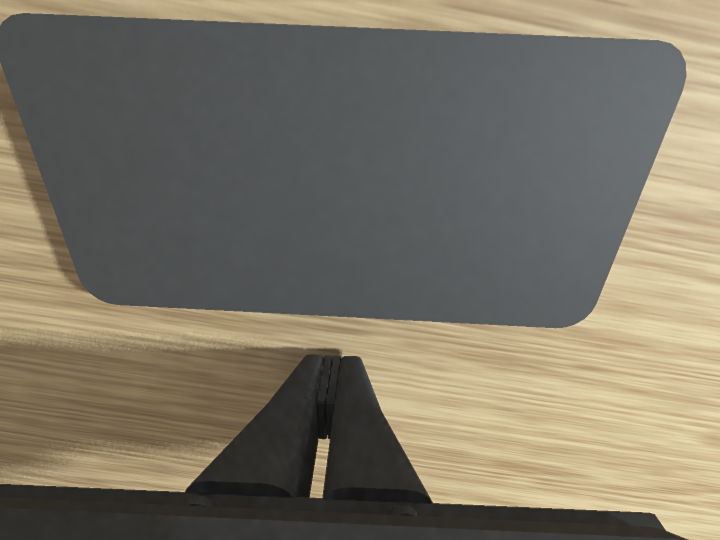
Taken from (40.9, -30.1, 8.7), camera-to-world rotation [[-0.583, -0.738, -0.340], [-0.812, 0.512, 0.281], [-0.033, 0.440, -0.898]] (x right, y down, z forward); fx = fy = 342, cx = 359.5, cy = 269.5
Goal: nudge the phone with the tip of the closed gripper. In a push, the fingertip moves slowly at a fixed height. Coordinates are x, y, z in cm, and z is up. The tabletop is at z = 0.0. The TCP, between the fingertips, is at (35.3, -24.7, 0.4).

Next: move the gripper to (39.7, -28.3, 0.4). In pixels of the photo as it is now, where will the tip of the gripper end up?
(339, 193)

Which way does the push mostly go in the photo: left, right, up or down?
up

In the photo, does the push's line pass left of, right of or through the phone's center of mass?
Through it

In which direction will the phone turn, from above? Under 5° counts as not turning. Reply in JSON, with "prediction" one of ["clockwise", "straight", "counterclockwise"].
{"prediction": "straight"}

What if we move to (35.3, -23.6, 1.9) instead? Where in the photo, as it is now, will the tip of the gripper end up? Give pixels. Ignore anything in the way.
(296, 427)
